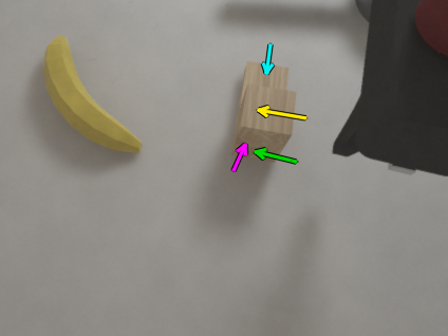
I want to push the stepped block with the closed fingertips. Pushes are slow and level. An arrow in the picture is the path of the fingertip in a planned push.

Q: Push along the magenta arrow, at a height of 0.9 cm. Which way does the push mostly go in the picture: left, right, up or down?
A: up

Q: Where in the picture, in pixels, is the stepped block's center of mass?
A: (262, 115)

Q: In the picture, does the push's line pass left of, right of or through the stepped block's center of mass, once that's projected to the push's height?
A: Through it

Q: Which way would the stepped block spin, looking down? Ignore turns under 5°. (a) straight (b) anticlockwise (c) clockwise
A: a
